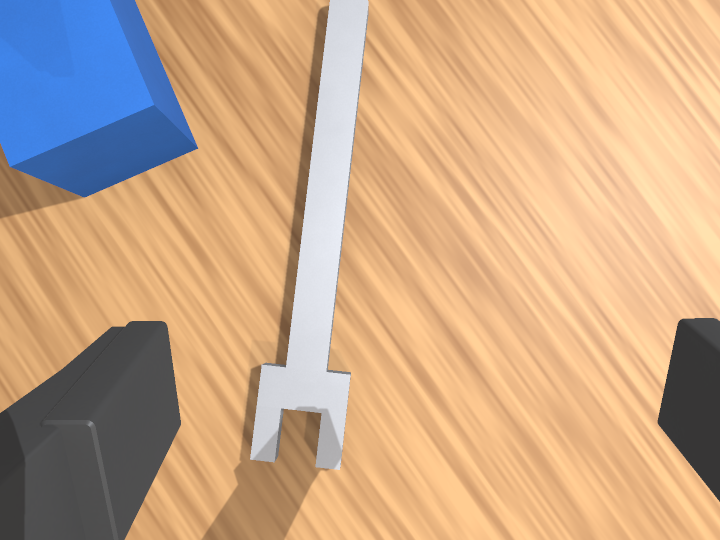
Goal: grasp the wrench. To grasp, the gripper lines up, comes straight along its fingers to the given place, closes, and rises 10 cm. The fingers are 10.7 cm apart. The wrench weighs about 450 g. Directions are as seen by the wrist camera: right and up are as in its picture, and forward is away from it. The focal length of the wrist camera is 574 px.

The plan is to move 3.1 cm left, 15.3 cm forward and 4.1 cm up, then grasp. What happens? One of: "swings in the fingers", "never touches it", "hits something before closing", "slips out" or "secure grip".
secure grip
